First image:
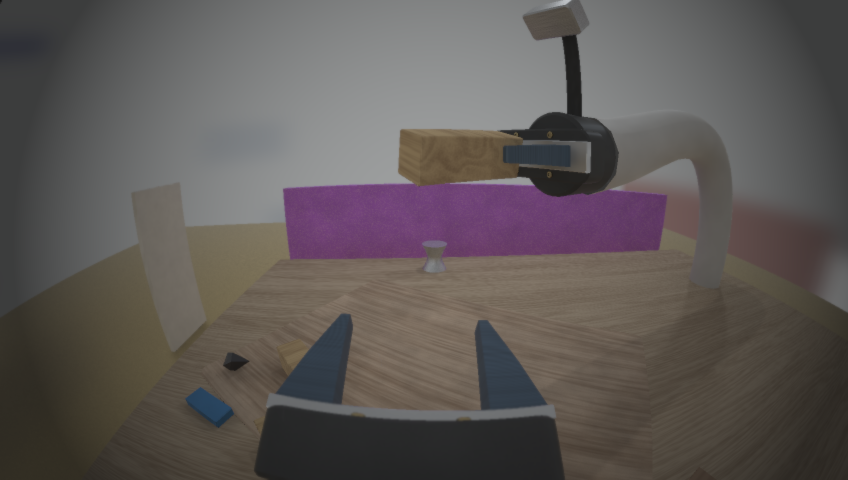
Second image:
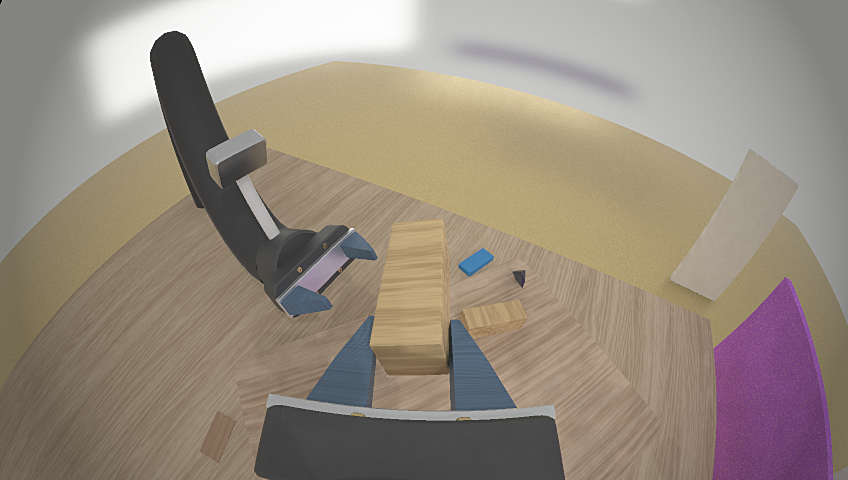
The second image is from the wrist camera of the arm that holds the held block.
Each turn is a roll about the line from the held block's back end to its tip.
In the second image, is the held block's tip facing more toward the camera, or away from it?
Away
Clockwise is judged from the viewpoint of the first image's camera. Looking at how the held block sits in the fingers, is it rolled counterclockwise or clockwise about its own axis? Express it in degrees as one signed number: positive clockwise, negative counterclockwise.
12.7
